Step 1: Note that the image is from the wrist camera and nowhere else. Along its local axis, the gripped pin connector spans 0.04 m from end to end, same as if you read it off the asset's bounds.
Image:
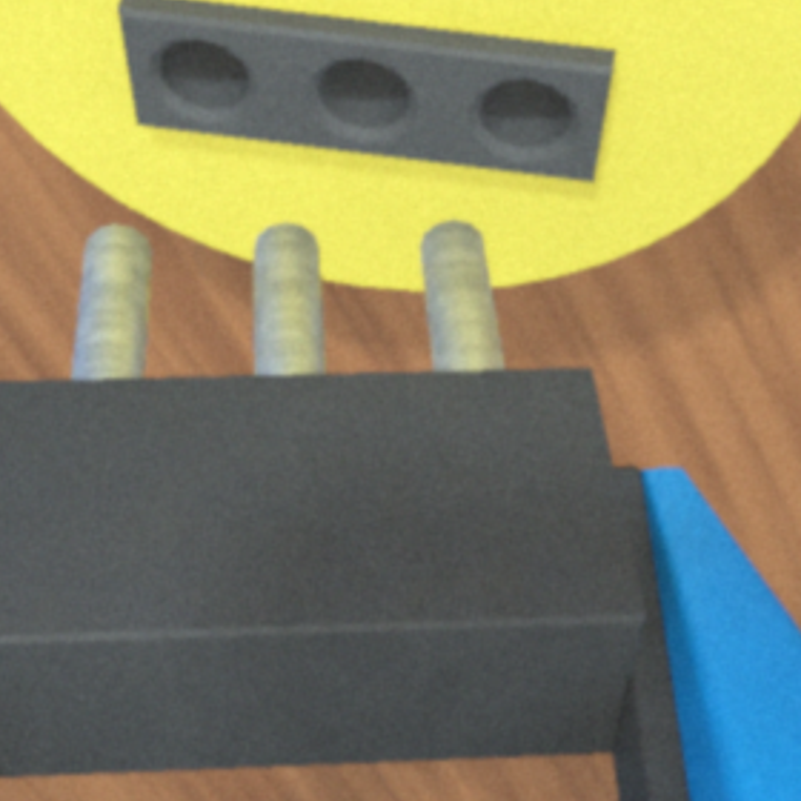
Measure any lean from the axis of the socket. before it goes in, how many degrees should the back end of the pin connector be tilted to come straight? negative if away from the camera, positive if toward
-13°

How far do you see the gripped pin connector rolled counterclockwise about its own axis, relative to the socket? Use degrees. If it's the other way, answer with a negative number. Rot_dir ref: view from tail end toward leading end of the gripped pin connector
0

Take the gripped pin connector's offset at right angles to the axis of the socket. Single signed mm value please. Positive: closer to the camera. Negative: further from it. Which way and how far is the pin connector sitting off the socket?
-5

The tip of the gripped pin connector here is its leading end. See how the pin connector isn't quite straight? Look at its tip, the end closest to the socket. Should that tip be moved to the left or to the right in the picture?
Right
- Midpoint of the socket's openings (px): (362, 101)
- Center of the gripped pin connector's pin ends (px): (286, 248)
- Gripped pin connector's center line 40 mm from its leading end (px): (299, 701)
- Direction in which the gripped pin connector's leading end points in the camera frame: [-0.07, -0.73, 0.68]
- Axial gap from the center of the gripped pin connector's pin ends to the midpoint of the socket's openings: 11 mm
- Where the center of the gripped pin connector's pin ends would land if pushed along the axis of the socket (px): (314, 135)
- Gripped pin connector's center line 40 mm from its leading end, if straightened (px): (161, 759)
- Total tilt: 16°
